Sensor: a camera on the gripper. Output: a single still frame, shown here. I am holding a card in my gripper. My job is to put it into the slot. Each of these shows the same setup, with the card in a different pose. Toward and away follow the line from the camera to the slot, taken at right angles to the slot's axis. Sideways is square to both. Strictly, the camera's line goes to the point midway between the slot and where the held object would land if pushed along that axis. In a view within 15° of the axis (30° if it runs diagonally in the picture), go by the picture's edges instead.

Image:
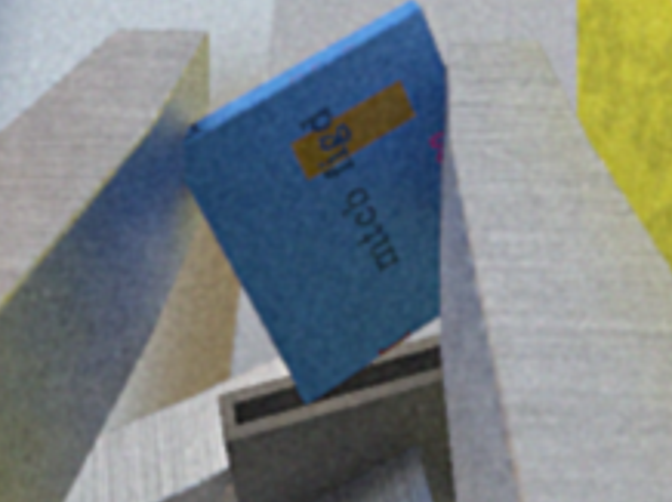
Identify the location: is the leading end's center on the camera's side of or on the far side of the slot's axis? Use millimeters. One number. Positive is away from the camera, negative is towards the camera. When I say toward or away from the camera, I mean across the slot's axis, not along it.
0.6

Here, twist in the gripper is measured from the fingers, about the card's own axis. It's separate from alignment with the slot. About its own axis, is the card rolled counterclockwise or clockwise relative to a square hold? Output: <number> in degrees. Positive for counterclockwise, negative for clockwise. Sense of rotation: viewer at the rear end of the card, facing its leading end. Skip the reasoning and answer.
27.2

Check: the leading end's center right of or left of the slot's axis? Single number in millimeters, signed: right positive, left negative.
5.6

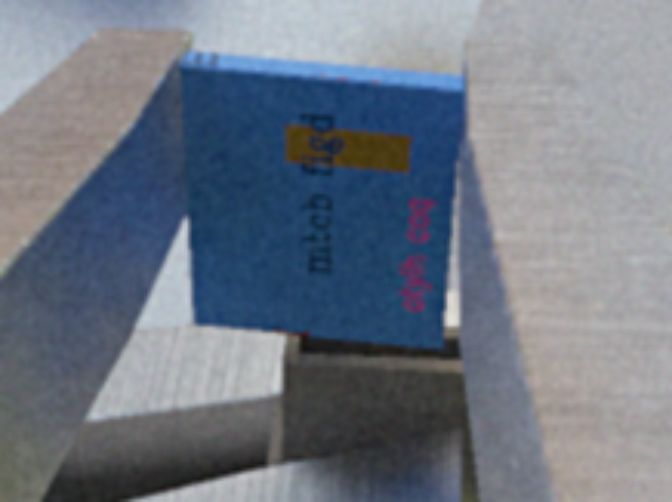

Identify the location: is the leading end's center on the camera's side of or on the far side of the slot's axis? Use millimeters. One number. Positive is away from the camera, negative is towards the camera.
-0.5

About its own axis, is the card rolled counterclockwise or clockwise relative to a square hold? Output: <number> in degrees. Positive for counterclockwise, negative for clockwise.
-3.7

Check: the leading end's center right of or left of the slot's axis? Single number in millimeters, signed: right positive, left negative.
-10.1

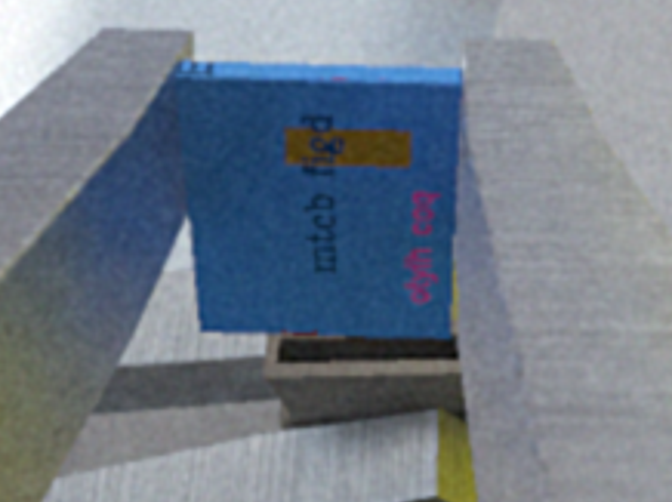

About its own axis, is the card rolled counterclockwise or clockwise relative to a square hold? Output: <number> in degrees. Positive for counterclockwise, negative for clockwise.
0.0

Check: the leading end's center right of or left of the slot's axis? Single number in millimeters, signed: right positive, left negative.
-5.1

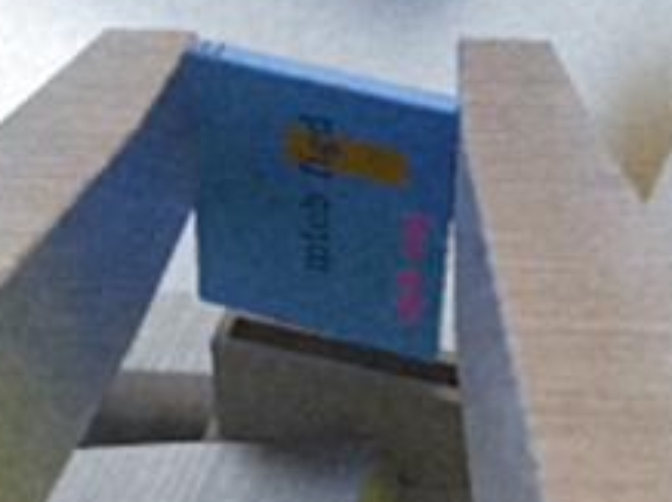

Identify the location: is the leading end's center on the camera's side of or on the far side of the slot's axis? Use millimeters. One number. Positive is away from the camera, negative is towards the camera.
1.0

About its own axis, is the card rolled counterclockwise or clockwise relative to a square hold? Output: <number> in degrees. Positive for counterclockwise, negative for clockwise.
-14.1

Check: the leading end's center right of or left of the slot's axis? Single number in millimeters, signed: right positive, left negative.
-2.9

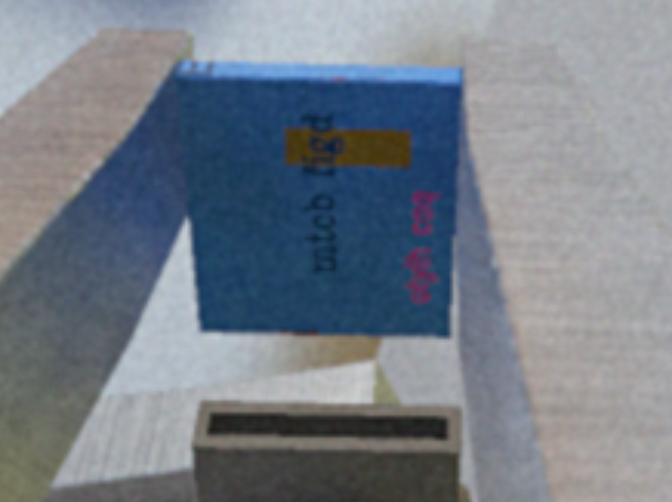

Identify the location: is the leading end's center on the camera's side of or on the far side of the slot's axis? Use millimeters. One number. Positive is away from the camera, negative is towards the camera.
0.0

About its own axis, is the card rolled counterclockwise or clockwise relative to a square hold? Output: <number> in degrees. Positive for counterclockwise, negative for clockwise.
0.0

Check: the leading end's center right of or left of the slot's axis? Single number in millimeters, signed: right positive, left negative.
0.0

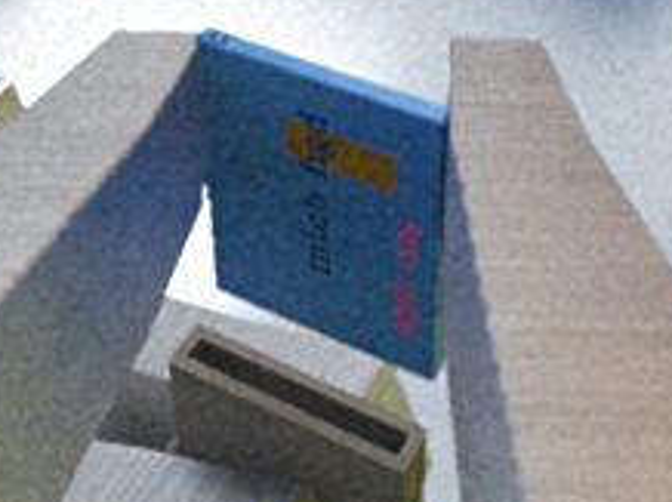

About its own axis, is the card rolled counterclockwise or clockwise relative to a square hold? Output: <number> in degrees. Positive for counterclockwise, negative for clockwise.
-24.6

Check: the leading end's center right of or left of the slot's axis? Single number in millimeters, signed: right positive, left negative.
3.1

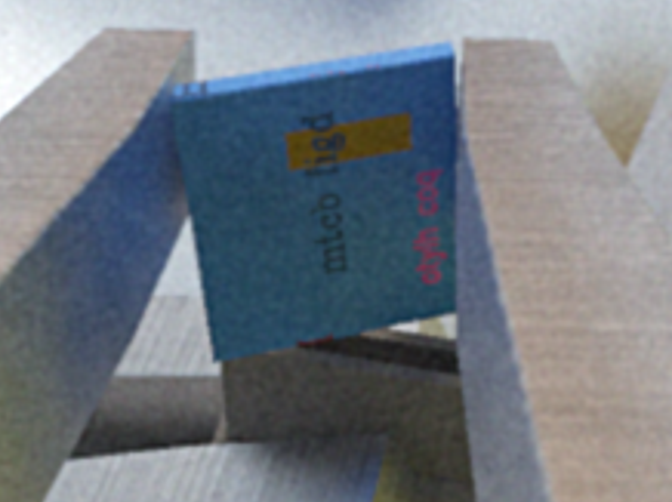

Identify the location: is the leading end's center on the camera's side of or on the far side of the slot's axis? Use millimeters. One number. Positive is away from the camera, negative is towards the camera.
0.6

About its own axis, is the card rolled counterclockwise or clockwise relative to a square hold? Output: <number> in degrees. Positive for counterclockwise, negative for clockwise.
12.7

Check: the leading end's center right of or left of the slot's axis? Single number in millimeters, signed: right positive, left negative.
-1.9

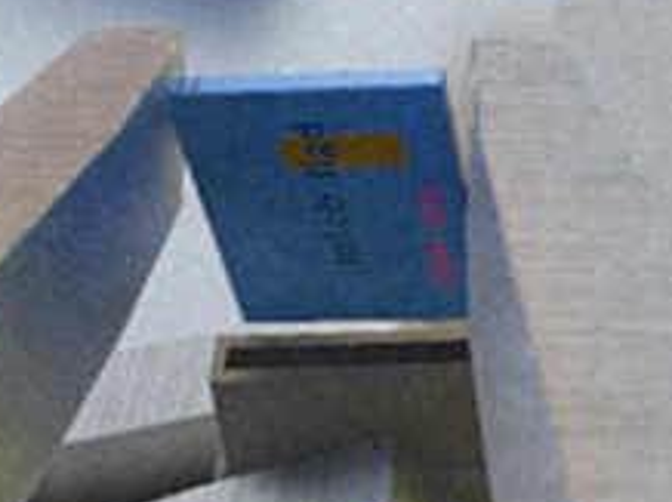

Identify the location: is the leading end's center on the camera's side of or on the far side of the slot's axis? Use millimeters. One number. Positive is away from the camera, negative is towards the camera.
1.7

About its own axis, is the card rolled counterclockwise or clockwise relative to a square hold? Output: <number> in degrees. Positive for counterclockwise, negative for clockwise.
-4.1

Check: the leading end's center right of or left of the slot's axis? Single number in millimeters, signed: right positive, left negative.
1.9
